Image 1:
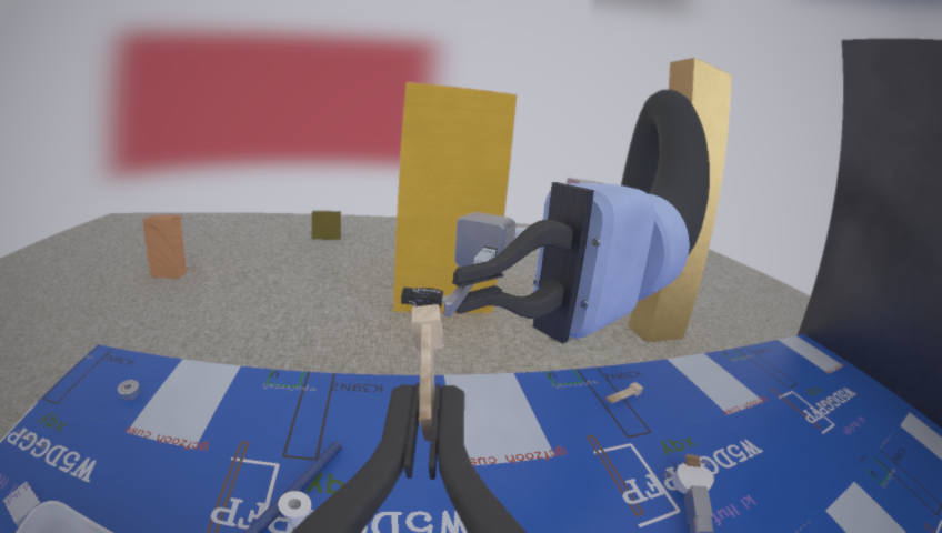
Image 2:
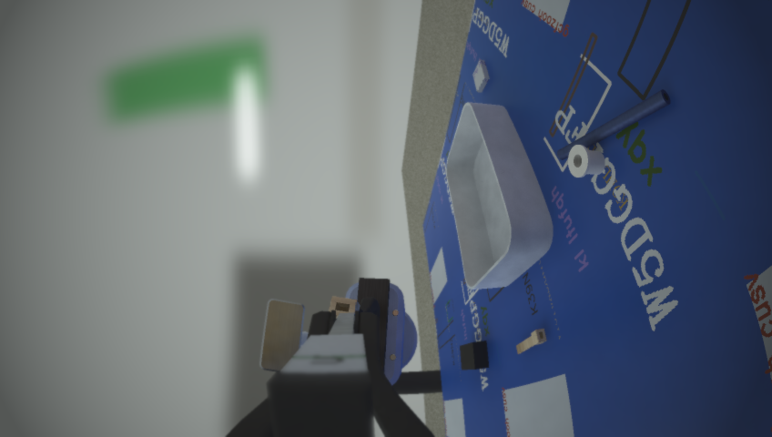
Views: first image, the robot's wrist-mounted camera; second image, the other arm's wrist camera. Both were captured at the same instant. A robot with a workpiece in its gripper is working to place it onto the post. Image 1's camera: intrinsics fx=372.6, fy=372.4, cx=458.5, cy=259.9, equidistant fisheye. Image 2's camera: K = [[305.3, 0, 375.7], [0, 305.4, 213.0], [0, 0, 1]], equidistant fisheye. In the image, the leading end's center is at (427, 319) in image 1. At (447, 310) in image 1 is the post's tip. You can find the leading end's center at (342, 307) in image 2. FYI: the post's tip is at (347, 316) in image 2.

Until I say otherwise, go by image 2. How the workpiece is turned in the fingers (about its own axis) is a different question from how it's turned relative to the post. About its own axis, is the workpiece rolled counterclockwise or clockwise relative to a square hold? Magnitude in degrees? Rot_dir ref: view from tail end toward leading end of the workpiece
Counterclockwise, 5 degrees

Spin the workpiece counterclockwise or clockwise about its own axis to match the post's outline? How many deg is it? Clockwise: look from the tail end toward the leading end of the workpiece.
Clockwise, 12 degrees

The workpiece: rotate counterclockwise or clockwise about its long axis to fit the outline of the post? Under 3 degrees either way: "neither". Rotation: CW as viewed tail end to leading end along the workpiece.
Clockwise

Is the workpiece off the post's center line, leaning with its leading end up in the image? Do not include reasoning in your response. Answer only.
Yes

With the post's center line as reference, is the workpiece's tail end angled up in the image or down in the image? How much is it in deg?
Down, 19 degrees

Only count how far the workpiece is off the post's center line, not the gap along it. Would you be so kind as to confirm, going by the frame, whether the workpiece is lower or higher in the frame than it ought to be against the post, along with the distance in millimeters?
Higher, 2.2 mm

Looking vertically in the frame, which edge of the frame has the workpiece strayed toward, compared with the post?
The top edge

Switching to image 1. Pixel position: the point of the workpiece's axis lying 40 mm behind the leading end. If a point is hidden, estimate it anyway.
(427, 413)

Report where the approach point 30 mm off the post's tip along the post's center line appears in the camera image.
(418, 347)

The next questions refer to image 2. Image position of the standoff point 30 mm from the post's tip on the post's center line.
(349, 309)

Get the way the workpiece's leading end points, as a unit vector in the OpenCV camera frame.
[-0.11, -0.52, -0.84]

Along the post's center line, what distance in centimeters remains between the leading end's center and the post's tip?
1.58 cm

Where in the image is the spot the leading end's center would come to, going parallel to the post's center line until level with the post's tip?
(340, 310)

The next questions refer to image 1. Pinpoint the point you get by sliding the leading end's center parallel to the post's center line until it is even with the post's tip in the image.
(442, 302)
